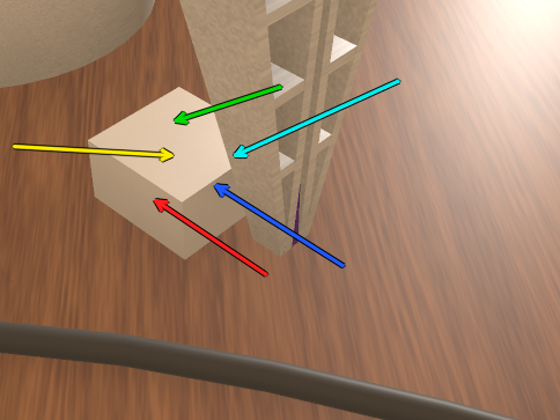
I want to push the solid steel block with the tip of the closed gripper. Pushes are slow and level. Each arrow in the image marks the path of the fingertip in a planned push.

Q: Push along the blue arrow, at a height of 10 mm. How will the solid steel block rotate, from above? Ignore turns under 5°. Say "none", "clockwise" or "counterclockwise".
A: none
